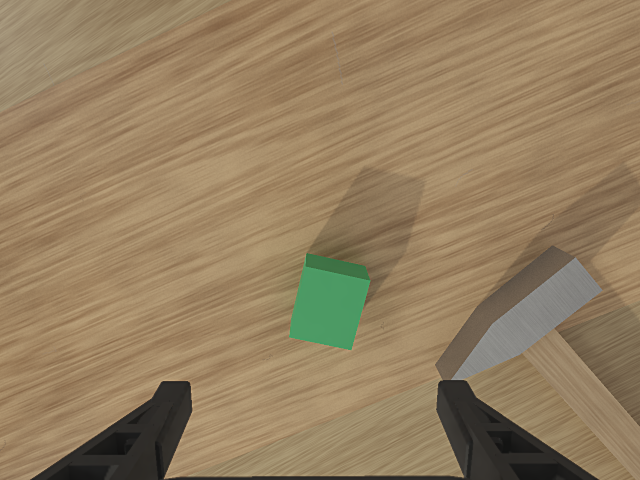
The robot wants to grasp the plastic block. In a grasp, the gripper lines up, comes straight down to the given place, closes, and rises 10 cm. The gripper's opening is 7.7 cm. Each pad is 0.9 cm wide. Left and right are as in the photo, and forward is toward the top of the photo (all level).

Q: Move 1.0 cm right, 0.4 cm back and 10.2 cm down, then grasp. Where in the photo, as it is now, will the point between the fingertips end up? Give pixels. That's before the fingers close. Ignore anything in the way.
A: (334, 293)

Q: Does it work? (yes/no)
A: yes

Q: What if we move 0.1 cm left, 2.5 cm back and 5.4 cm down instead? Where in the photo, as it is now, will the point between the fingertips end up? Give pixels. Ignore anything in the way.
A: (312, 378)

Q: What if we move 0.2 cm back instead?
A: (314, 403)

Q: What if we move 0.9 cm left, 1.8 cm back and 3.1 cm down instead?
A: (292, 392)

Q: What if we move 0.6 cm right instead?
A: (332, 396)

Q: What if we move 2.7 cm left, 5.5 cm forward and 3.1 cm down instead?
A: (237, 207)

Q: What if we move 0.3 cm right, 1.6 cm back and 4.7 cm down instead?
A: (321, 367)

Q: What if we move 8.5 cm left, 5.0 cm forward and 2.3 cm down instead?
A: (57, 225)

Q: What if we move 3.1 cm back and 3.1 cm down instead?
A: (314, 422)
